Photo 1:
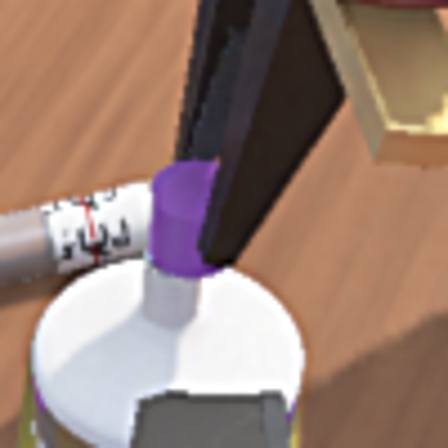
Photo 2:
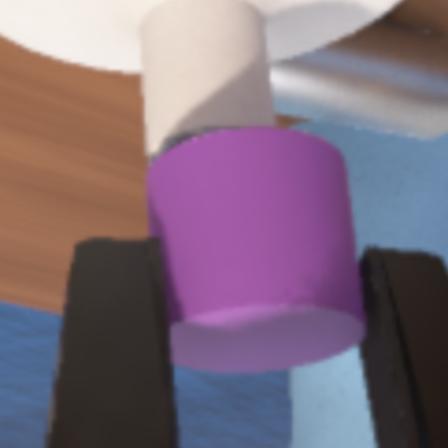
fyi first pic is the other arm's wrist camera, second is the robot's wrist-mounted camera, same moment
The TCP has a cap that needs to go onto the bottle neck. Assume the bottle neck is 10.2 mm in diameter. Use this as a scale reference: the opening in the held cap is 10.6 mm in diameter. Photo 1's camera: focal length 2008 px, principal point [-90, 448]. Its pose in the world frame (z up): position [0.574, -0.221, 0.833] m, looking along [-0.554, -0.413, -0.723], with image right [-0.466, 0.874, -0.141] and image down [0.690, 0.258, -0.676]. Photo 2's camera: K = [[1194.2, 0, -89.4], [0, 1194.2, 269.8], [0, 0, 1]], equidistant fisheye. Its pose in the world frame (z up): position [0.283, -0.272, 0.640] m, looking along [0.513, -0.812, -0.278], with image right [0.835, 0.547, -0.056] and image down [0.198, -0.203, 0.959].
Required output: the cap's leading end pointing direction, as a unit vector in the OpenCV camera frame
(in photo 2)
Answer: [0.03, -0.93, 0.37]
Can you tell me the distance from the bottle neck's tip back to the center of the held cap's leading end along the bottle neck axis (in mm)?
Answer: 2.4 mm
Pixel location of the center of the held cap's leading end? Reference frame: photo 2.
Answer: [246, 172]
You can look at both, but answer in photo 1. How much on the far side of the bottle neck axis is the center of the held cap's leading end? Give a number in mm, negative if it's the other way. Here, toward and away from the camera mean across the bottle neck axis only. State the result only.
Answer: -0.9
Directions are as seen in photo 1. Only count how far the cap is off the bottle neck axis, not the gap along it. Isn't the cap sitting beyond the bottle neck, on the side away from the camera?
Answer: No
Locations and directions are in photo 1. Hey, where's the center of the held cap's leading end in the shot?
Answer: [192, 250]
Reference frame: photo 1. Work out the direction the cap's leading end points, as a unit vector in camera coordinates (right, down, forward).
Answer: [0.05, 0.67, 0.74]
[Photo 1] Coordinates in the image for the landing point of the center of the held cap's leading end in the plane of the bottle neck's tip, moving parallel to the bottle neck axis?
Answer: [192, 261]
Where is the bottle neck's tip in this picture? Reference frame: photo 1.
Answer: [173, 256]
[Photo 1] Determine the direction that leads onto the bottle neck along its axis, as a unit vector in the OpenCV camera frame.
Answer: [0.05, 0.67, 0.74]
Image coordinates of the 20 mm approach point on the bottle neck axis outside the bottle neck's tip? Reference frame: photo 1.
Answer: [179, 162]
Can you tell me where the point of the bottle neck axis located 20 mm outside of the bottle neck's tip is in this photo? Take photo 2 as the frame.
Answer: [229, 415]
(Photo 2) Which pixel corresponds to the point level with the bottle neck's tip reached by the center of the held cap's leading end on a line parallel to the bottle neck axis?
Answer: [243, 143]
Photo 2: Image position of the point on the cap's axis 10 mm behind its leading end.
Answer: [256, 300]
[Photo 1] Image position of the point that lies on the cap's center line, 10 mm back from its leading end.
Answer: [196, 204]
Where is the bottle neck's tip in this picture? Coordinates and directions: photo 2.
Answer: [213, 159]
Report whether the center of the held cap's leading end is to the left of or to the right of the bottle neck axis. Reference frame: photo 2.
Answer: Right
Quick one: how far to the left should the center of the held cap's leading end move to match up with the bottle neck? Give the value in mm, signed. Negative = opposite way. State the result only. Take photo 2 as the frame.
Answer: 2.4
